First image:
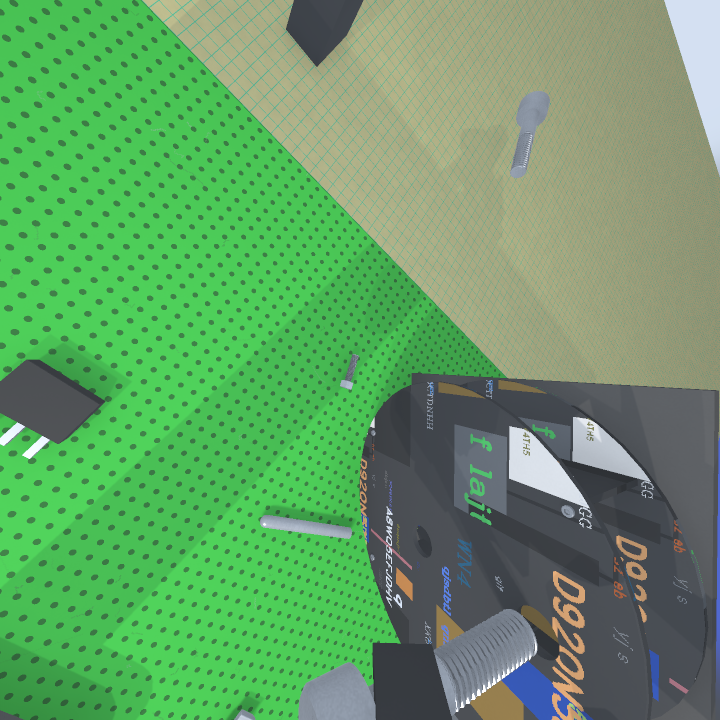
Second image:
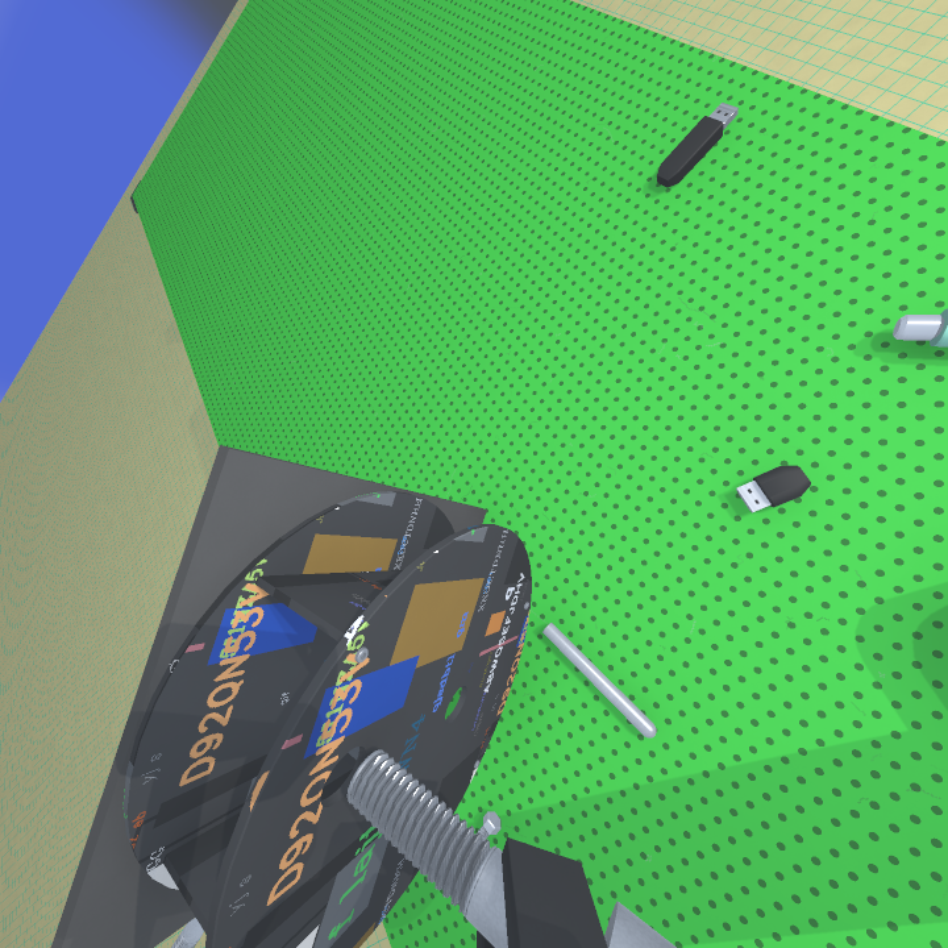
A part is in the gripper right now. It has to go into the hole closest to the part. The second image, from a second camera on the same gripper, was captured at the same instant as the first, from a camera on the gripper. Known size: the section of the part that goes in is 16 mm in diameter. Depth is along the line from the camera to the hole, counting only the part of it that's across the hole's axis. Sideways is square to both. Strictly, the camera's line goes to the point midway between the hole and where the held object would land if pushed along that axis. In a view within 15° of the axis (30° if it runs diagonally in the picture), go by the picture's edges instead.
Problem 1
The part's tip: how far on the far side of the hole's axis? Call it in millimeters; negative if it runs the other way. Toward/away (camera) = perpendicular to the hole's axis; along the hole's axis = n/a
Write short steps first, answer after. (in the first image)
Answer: The first image: tip at (519, 631), hole at (536, 631)
The second image: tip at (365, 774), hole at (344, 775)
Let g be the gap along the axis, d the offset away from the first image's camera, and s the offset downward in the first image
s ≈ -2.7 mm
In the first image it looks 5.7 mm out along the axis: 0.73 g + 0.68 d + 0.01 s = 5.7
In the second image it looks -3.9 mm across the axis (down is positive): -0.99 d + 0.14 s = -3.9
Solving: g = 4.5 mm, d = 3.6 mm
Answer: 3.6
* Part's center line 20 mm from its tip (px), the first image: (486, 652)
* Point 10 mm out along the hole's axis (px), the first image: (521, 642)
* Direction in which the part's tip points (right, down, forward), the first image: [0.88, 0.02, 0.47]
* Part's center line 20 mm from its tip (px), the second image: (414, 818)
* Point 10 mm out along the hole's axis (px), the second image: (367, 797)
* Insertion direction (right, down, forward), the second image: [-0.83, -0.25, 0.50]
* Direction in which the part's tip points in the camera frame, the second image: [-0.82, -0.26, 0.50]
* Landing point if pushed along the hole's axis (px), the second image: (355, 765)
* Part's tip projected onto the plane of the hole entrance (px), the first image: (526, 627)
